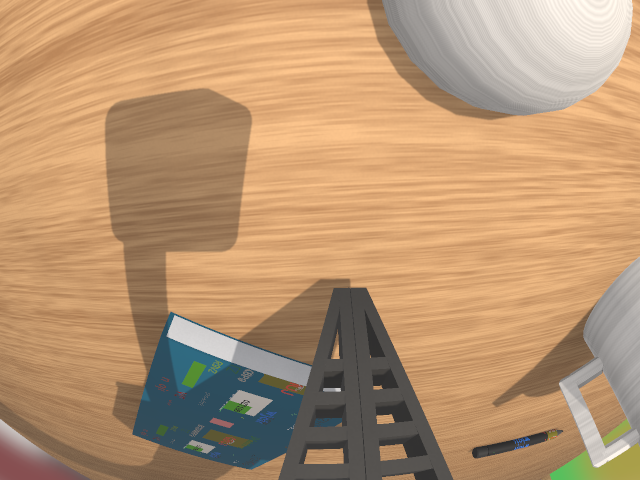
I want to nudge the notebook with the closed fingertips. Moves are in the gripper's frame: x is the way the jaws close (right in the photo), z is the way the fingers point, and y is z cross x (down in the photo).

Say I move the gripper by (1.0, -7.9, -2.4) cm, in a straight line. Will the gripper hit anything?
No.

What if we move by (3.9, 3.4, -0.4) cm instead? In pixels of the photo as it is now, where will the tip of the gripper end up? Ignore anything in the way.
(435, 346)
